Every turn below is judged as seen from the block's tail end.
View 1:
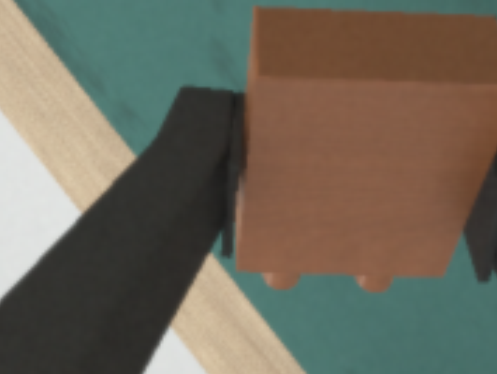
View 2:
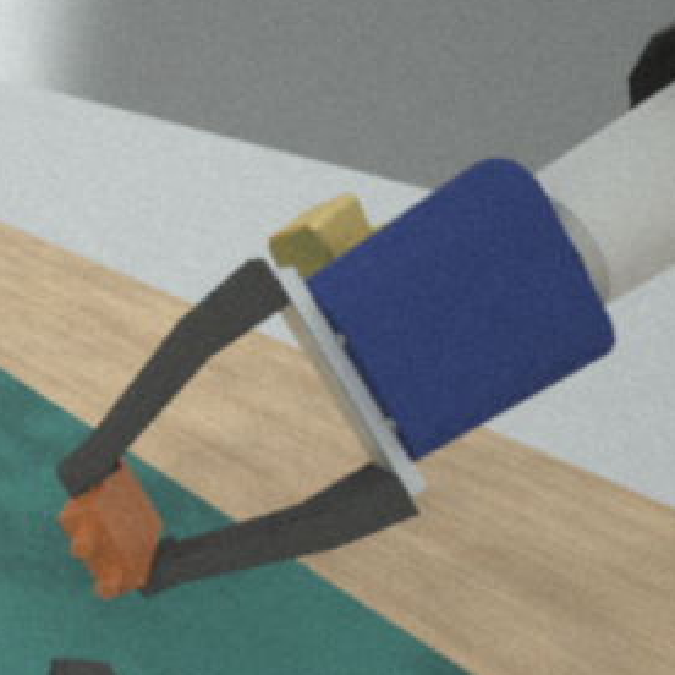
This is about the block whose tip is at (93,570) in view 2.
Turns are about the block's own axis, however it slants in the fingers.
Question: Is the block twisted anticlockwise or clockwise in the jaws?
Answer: Anticlockwise
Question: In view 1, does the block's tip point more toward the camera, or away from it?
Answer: Away
